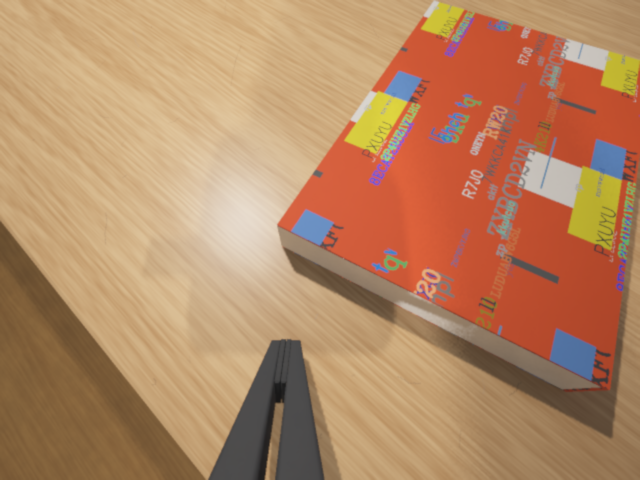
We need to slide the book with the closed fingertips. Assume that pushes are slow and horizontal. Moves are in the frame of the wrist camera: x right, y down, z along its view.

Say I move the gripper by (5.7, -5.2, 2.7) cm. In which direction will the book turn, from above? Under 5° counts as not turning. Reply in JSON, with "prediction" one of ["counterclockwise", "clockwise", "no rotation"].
{"prediction": "no rotation"}
